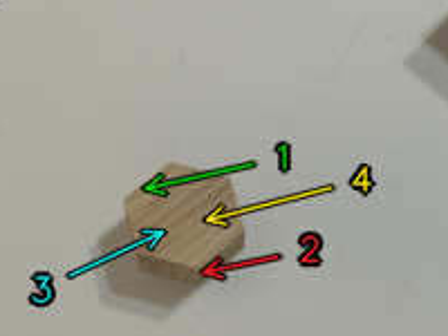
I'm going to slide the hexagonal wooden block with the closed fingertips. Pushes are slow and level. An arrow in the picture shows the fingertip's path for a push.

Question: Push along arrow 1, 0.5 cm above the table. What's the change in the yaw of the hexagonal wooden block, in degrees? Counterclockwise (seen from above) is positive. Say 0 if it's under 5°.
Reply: 53
